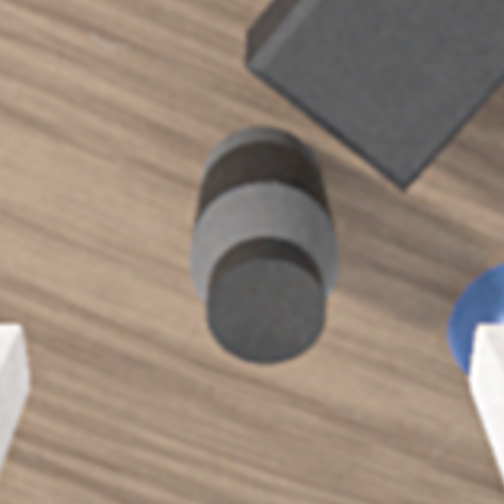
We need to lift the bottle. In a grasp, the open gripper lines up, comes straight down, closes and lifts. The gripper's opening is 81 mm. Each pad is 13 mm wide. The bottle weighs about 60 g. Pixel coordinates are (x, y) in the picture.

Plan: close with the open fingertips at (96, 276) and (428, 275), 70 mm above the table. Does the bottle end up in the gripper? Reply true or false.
true
